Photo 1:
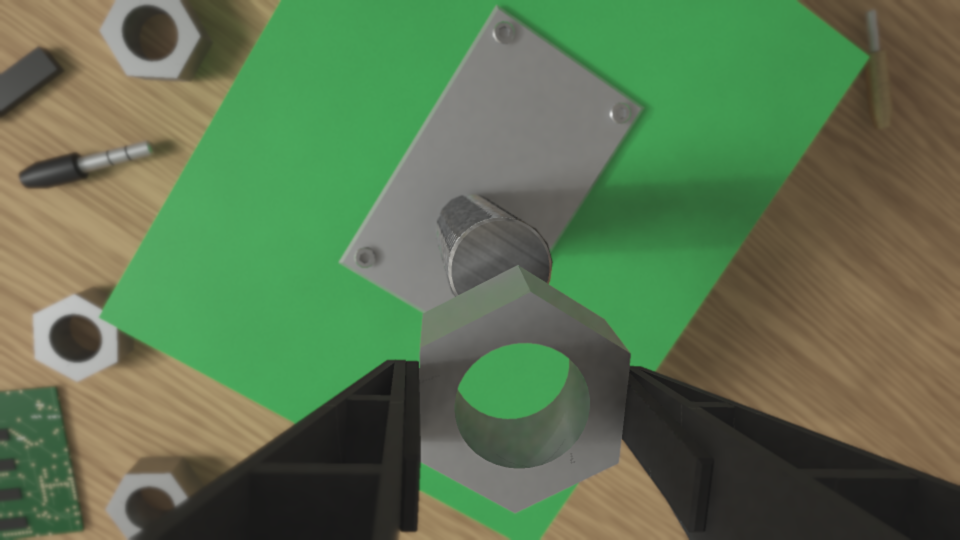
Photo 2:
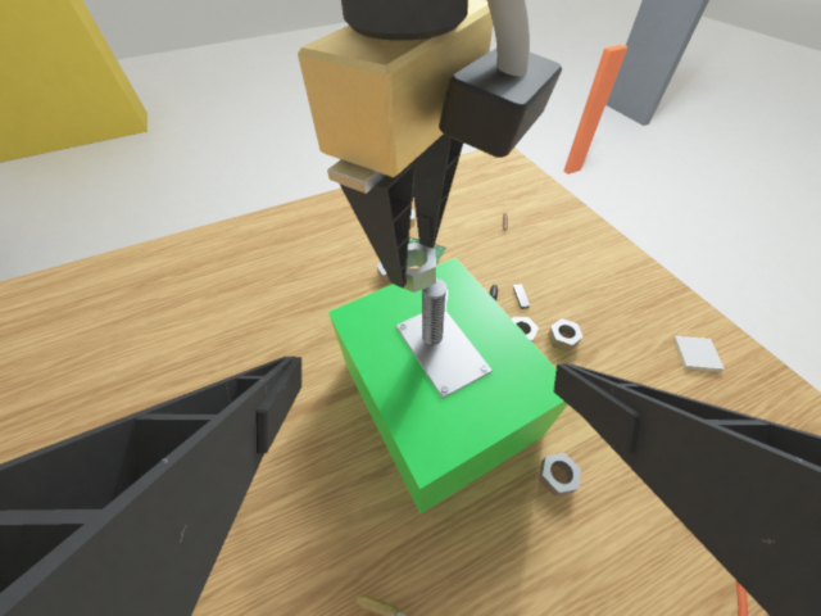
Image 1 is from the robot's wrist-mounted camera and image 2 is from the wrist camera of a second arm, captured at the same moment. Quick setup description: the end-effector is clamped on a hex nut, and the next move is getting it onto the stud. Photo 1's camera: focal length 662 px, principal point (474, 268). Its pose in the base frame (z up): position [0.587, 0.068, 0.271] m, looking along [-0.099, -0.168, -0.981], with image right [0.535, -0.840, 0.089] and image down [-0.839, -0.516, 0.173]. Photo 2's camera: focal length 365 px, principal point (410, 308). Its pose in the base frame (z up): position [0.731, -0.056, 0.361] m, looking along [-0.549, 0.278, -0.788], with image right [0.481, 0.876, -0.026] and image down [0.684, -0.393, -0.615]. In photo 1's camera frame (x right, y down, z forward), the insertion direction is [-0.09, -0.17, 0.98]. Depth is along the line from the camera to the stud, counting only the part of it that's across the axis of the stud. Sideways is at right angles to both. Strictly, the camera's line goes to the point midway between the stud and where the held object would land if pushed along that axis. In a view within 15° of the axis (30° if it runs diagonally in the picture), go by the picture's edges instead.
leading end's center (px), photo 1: (511, 365)
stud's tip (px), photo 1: (500, 270)
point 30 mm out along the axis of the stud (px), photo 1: (528, 308)
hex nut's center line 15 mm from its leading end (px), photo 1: (521, 401)
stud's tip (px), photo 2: (434, 287)
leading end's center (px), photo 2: (414, 275)
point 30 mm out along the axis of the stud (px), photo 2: (435, 258)
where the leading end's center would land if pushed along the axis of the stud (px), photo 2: (415, 281)
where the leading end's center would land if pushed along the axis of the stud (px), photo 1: (506, 355)

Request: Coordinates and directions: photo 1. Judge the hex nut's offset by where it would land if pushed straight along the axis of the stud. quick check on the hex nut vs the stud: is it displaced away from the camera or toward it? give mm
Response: away from the camera, 15 mm

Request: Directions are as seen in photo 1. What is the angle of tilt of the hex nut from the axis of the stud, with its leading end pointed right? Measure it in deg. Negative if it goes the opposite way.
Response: 3.9

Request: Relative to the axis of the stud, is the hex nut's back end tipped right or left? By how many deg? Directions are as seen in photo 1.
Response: left, 3.9 degrees

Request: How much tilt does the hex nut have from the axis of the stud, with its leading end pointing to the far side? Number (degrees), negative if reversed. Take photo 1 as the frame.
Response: -2.5

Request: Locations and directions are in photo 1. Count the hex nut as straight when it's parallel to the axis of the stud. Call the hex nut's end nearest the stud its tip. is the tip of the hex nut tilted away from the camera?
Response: no

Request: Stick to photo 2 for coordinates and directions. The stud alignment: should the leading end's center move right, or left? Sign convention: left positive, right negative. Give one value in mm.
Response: -15
